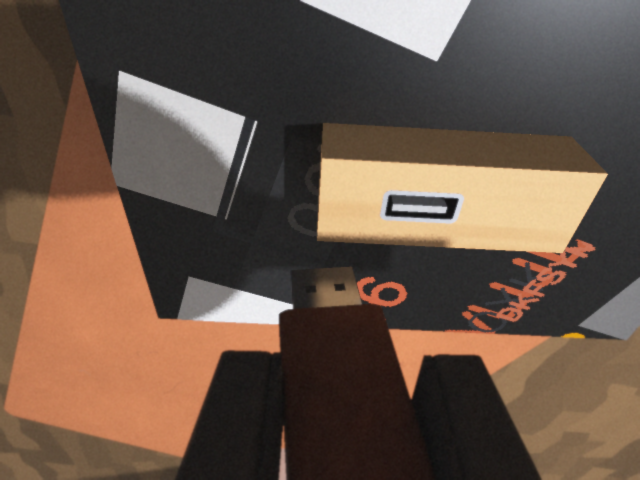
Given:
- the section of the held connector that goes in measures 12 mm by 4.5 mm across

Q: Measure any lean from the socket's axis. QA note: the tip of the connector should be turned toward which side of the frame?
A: Right
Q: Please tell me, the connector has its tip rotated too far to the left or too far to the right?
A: Too far to the left.
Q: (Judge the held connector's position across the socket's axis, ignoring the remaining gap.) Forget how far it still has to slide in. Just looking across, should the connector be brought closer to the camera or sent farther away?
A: closer
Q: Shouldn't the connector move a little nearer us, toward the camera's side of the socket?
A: Yes
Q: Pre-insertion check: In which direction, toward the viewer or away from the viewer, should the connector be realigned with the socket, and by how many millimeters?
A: Toward the viewer, 12.1 mm
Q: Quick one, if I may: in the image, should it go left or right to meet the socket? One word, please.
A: right
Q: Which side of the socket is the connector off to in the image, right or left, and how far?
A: Left, 19.6 mm
